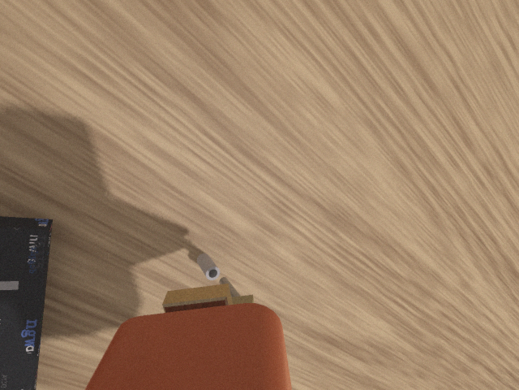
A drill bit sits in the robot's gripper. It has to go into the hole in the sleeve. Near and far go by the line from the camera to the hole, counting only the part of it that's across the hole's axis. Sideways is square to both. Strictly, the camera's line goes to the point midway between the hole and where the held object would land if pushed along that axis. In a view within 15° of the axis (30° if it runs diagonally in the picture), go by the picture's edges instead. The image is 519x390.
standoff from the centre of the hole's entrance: 10.1 mm
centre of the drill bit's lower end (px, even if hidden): (223, 280)
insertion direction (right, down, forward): [-0.41, -0.24, 0.88]
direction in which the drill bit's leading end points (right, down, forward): [-0.43, -0.23, 0.87]
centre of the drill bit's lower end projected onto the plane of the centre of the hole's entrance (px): (216, 272)
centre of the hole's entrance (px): (212, 273)
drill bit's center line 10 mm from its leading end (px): (230, 290)
